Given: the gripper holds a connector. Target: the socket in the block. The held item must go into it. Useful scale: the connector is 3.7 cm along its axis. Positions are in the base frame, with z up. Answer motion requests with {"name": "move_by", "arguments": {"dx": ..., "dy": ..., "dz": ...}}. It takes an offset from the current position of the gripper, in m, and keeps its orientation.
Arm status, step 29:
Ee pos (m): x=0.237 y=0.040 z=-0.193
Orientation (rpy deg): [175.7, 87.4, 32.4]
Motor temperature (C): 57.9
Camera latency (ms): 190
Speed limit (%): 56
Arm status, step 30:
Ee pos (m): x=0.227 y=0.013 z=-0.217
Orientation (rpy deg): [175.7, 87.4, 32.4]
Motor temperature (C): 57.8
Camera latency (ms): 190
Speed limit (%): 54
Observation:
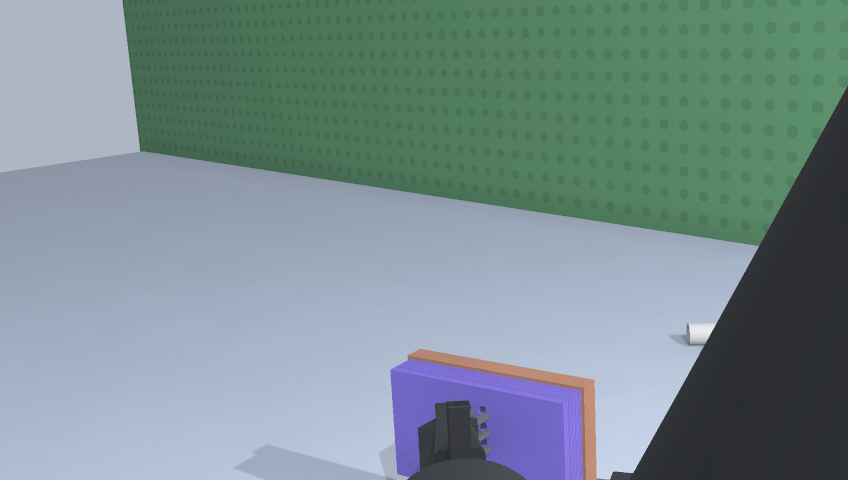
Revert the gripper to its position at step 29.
{"name": "move_by", "arguments": {"dx": 0.010, "dy": 0.027, "dz": 0.024}}
